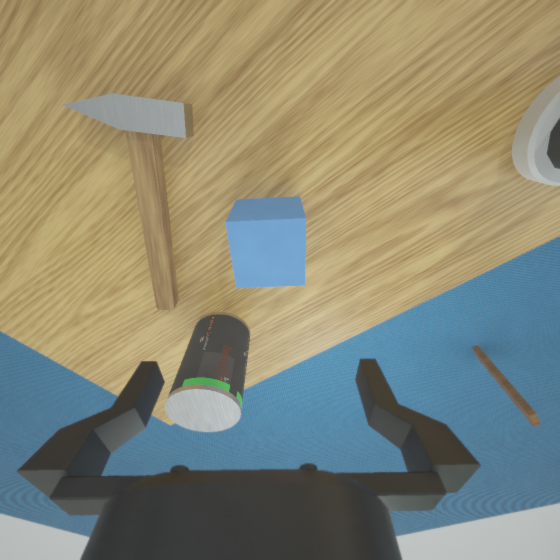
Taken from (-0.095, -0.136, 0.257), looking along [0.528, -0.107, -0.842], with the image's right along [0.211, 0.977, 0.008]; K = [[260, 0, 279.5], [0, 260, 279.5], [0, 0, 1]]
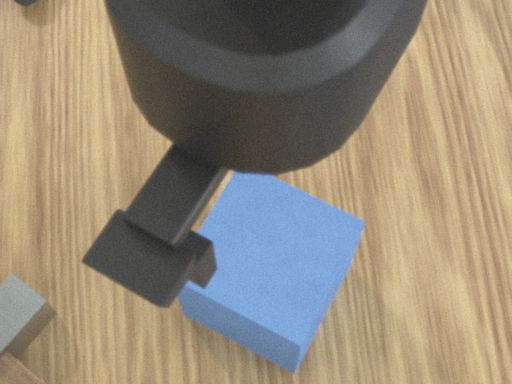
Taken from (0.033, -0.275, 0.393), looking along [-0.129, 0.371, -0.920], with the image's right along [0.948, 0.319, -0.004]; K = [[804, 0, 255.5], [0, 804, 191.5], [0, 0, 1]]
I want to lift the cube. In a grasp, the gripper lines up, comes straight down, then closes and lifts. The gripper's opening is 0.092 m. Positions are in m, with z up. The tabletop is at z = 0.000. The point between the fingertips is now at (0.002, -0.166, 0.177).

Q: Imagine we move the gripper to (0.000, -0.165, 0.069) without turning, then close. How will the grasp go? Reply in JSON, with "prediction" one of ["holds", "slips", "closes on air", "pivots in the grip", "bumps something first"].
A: {"prediction": "closes on air"}

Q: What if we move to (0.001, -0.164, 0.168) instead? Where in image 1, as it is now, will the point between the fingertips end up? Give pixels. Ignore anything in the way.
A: (265, 354)

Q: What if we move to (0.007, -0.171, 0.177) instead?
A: (252, 378)

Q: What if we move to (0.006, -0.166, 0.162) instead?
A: (262, 351)

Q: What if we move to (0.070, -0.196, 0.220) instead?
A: (229, 544)

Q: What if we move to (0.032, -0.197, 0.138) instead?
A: (229, 357)

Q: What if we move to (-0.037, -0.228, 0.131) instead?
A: (140, 274)

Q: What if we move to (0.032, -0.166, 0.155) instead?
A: (274, 373)

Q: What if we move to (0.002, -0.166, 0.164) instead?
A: (260, 349)
